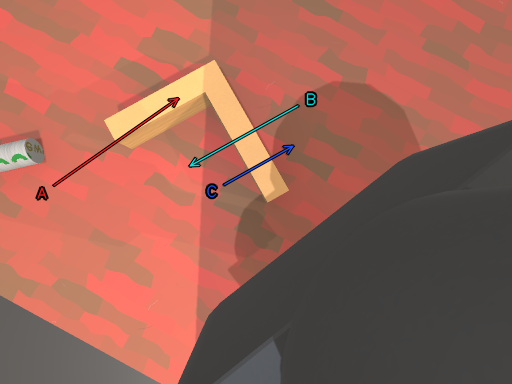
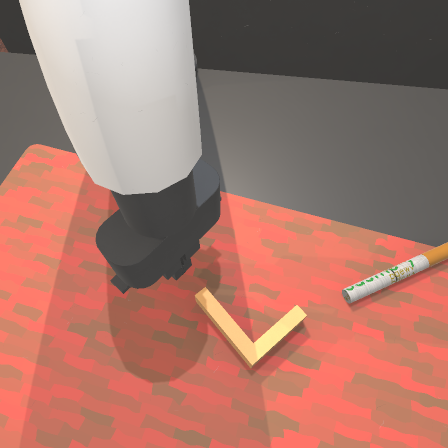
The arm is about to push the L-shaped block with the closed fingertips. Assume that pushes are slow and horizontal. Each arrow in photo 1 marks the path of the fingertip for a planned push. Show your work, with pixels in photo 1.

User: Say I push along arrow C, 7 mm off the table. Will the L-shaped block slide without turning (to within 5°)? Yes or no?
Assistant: Center of mass: (209, 125)
Path: (224, 184) to (292, 146)
Looking along the push, its line passes 36 mm right of the center of mass.
Pushing on the right turns it counterclockwise.
Answer: No
